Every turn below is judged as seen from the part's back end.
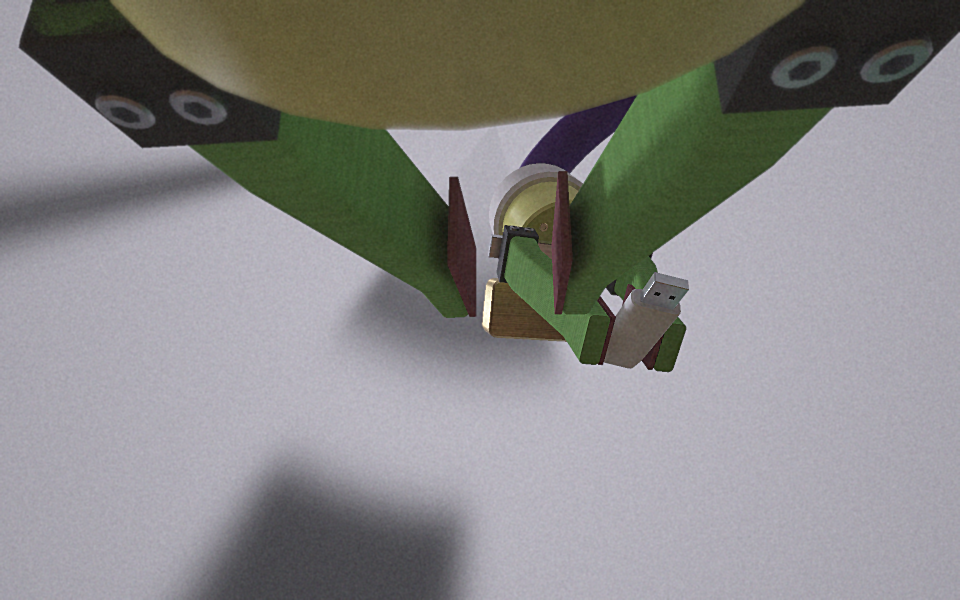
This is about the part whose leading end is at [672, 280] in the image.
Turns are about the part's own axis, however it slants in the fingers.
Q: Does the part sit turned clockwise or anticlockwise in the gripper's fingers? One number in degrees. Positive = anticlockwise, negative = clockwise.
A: 9
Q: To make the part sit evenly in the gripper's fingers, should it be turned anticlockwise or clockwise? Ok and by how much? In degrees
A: 9° clockwise
